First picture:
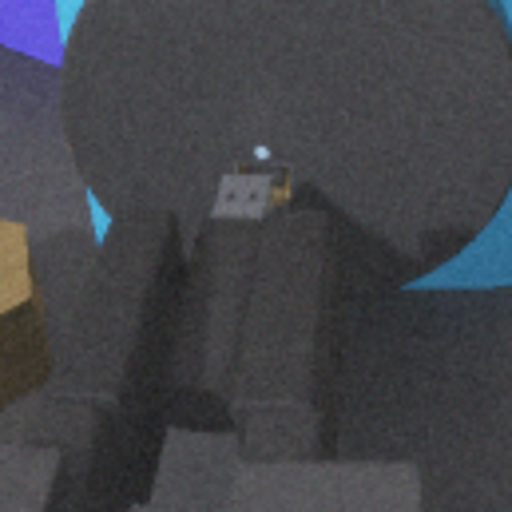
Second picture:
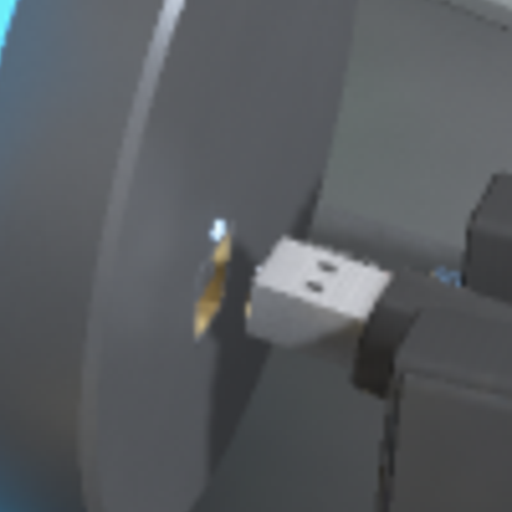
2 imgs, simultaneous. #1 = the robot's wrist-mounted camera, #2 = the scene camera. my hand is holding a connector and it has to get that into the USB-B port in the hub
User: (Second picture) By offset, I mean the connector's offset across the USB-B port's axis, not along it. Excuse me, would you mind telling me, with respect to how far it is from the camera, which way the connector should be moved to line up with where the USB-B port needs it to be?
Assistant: Farther from the camera

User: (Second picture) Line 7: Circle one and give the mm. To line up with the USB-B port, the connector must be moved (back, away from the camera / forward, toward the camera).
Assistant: Back, away from the camera, 2.8 mm

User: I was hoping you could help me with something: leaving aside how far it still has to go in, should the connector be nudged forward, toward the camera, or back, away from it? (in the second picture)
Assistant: back

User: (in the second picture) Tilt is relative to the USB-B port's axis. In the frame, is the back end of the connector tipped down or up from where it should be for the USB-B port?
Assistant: down

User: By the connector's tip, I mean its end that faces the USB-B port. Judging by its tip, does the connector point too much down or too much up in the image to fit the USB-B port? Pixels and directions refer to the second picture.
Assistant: up

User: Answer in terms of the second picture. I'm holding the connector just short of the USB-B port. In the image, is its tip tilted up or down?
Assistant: Up

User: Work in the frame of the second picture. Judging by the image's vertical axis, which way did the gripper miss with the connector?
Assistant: Up

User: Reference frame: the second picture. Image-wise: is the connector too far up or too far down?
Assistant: Too far up

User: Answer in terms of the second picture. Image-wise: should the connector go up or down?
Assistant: Down
